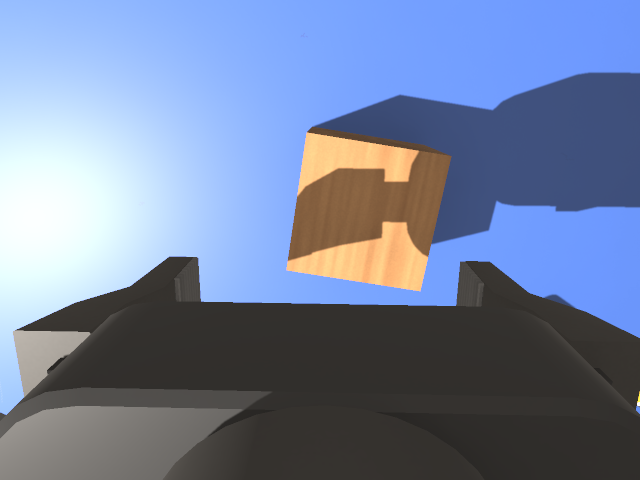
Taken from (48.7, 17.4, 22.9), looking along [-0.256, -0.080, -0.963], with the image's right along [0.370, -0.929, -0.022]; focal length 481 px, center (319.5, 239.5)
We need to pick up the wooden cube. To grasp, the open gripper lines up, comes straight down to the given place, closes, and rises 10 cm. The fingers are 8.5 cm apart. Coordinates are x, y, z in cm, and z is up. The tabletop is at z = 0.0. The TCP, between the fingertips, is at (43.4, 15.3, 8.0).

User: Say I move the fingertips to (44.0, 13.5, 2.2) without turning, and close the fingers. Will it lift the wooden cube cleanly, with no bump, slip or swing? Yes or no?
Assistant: Yes

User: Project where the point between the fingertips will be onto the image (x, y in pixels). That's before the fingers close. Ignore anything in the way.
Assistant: (370, 241)
